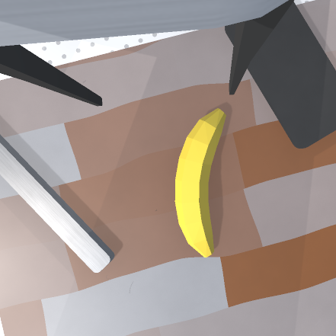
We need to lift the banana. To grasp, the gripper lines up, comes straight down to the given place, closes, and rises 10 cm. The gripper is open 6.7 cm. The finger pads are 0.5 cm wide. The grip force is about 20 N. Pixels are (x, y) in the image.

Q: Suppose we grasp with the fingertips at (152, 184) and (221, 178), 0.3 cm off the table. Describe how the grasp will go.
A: It's held firmly, and lifts cleanly.
